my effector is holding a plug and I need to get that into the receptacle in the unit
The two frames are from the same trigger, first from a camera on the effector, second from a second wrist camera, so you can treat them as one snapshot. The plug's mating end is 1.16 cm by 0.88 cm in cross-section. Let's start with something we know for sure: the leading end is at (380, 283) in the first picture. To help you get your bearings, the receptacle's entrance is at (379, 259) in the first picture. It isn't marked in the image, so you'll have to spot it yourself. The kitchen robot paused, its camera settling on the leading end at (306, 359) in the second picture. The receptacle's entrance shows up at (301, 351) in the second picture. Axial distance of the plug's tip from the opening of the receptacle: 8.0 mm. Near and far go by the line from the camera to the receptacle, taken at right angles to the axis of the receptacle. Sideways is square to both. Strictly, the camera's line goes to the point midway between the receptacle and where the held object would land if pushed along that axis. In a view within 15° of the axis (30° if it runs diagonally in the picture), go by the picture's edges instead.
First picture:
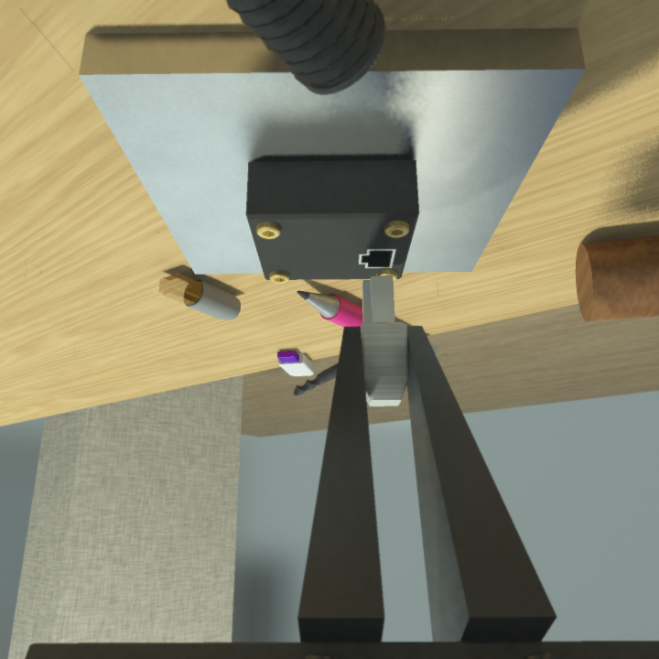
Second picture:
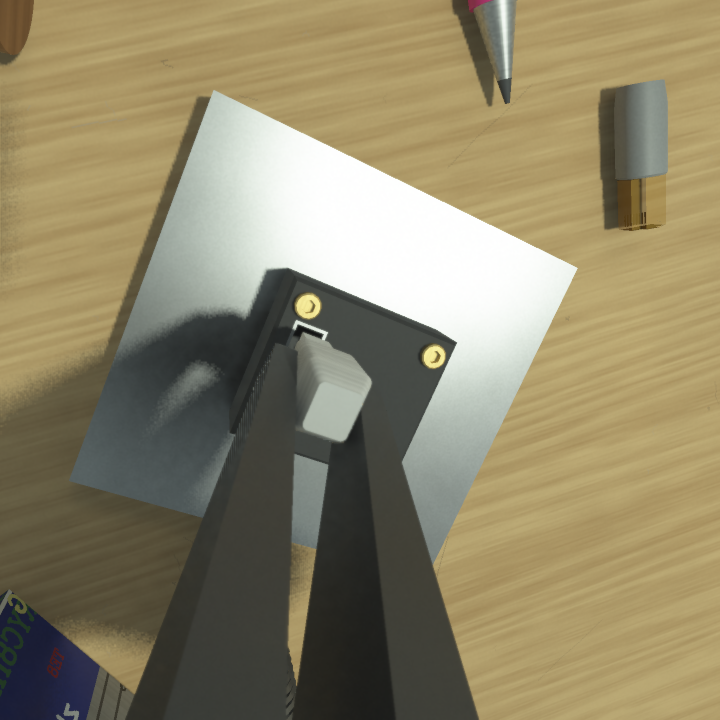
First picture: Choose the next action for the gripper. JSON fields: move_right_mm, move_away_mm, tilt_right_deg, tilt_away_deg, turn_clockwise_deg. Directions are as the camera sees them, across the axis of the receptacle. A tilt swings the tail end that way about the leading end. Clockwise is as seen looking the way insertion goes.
{"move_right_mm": 0.1, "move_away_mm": 0.0, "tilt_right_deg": 0, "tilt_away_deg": 0, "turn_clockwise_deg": 0}
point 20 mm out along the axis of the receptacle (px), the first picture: (382, 320)
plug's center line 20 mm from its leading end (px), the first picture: (382, 345)
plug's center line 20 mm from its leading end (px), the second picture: (318, 384)
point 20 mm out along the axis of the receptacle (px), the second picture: (312, 373)
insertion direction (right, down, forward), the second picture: [-0.21, -0.25, 0.94]
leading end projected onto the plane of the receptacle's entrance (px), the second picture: (301, 351)
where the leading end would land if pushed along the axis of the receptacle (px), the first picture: (379, 259)

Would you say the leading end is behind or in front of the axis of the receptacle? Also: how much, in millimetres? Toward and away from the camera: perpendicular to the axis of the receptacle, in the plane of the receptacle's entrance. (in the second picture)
0 mm
